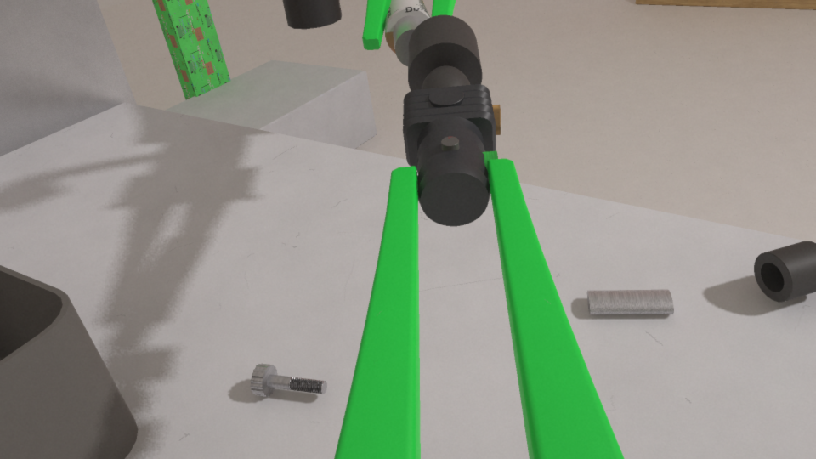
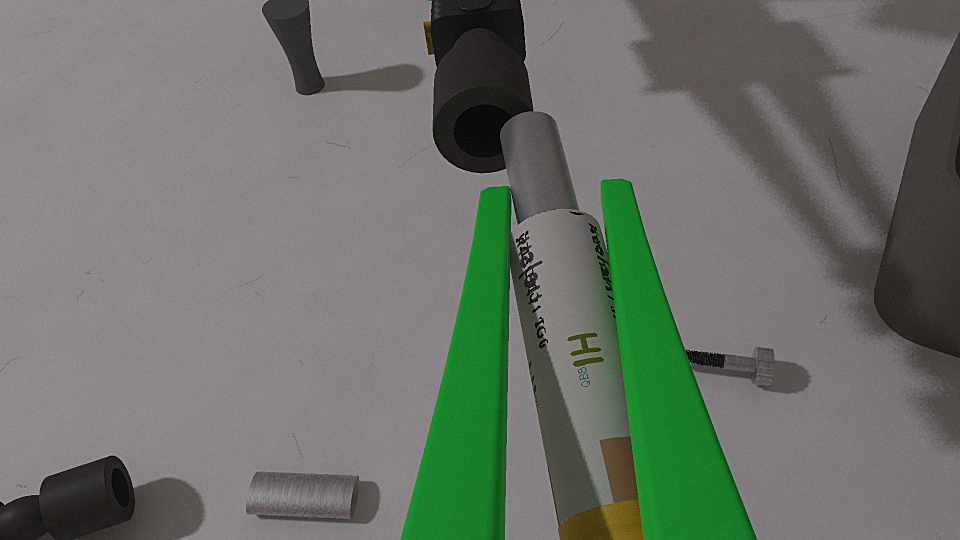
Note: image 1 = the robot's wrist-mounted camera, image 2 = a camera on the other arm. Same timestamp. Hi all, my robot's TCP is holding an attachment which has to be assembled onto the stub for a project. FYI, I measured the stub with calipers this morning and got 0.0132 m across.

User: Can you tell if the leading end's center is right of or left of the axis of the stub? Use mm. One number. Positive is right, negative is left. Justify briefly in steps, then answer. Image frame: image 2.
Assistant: Leading end at (484, 131), stub at (528, 132)
Gap along the axis ≈ 2.9 mm
Pushed straight on, it lands at (486, 141)
Its miss has a component of 43.4 px left
Scale that way ≈ 4.43 px/mm
Offset = 43.4 / 4.43 = 9.8 mm
Answer: -9.8
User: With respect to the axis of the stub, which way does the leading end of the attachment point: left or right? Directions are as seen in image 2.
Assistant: Left
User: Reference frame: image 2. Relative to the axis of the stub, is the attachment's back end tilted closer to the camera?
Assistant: No
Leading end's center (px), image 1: (442, 48)
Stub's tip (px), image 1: (414, 48)
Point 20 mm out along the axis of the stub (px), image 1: (417, 61)
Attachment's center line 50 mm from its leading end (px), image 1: (448, 124)
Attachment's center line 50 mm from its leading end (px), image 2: (478, 32)
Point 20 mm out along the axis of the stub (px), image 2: (514, 73)
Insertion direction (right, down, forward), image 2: [0.13, 0.82, -0.56]
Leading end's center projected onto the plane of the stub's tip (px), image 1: (442, 46)
